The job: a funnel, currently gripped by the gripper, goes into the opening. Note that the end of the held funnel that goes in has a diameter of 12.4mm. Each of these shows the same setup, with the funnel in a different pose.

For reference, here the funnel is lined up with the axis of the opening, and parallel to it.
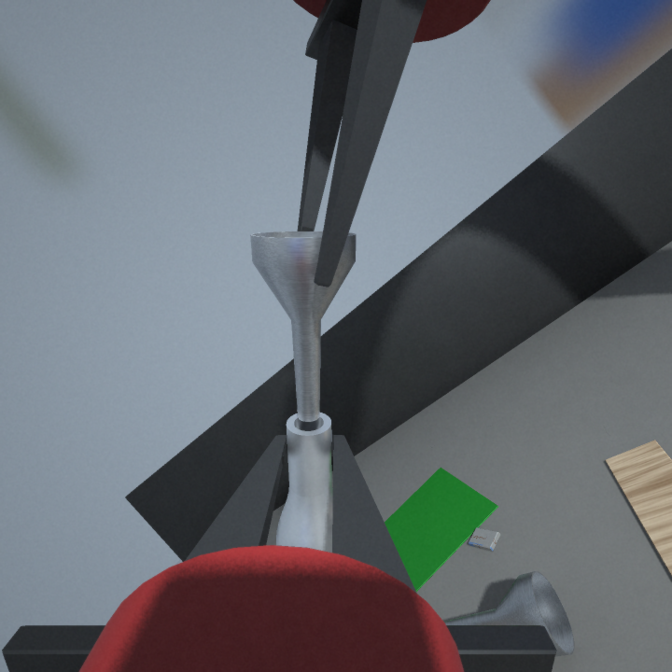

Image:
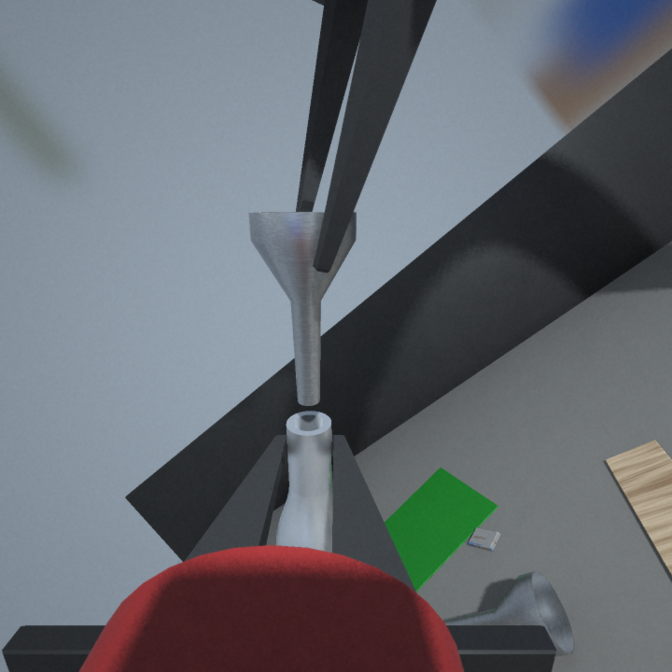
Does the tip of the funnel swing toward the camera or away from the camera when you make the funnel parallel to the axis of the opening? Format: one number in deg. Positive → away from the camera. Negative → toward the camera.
0
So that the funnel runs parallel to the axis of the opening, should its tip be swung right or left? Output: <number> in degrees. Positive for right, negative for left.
0
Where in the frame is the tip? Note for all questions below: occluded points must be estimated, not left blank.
(308, 400)
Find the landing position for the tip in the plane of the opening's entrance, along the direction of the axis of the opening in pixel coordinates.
(309, 422)

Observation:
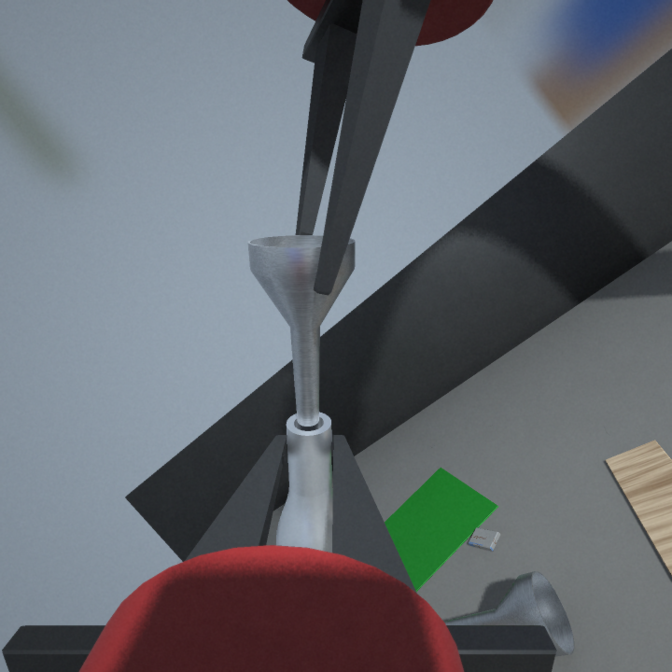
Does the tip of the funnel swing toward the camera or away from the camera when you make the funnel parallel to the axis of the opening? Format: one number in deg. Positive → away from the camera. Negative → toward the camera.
-2
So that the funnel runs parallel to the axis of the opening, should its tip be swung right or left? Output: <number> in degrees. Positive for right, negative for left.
0
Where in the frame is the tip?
(308, 420)
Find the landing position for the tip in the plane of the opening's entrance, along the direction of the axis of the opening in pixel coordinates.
(308, 422)

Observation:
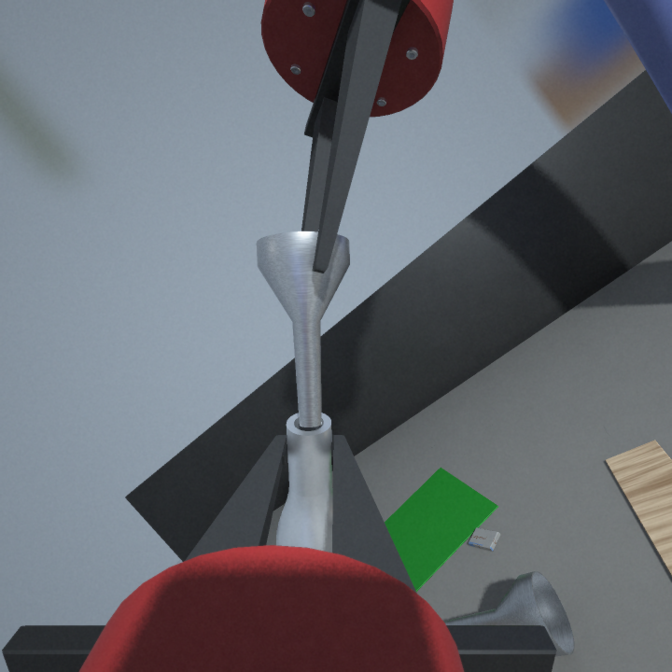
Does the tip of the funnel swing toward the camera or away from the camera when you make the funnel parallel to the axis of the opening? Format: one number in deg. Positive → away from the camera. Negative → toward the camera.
+17
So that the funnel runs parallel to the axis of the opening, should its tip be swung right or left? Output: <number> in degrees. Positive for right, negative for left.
-1
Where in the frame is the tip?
(310, 424)
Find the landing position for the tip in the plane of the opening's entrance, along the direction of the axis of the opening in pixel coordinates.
(310, 428)

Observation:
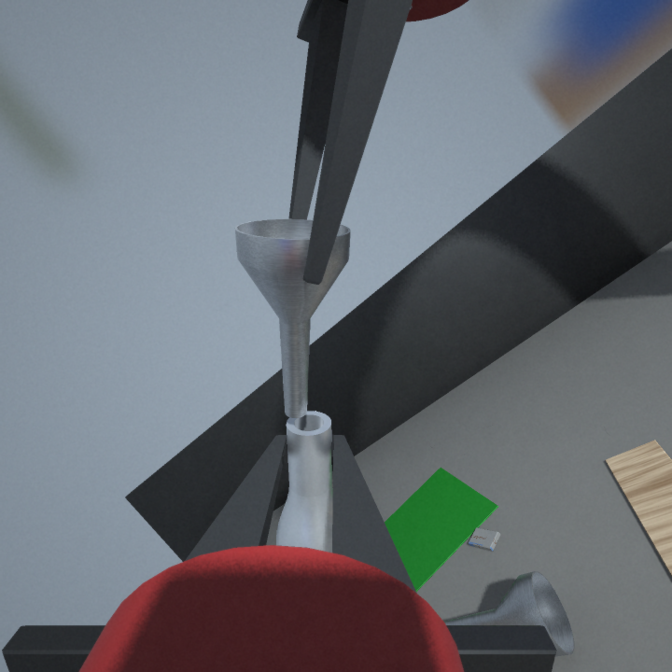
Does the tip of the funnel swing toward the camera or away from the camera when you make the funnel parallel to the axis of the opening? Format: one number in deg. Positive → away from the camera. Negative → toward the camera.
-7
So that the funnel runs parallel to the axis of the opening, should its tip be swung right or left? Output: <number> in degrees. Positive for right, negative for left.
+1
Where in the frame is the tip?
(295, 411)
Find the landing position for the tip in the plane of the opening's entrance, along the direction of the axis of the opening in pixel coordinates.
(296, 424)
